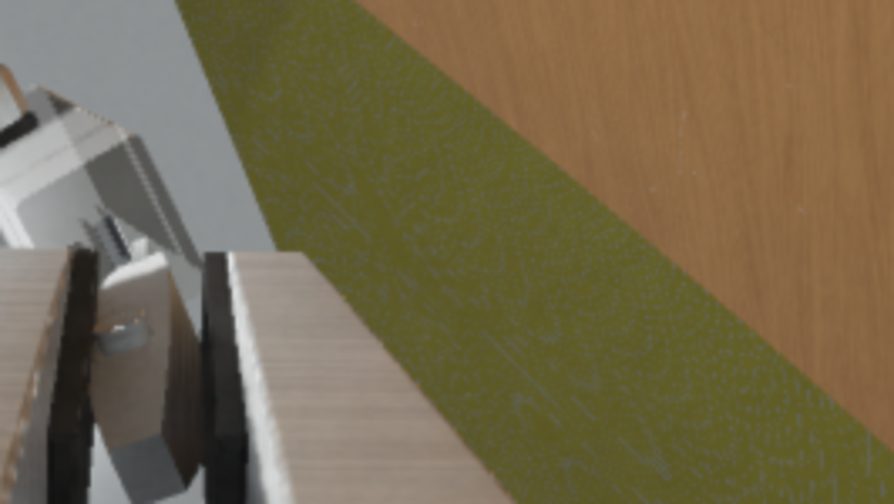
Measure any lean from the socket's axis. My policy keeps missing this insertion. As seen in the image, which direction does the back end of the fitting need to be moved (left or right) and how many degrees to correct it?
Right, 20 degrees
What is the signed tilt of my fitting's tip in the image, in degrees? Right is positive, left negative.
20°
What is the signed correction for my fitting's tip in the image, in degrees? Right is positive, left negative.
-20°
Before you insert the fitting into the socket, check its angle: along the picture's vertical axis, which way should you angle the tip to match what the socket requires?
Down
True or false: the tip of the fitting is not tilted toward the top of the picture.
False
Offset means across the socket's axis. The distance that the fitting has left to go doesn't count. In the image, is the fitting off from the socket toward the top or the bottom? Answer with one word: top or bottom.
top
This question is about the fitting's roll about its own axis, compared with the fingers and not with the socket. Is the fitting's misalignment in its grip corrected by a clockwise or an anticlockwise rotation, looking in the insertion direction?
Clockwise
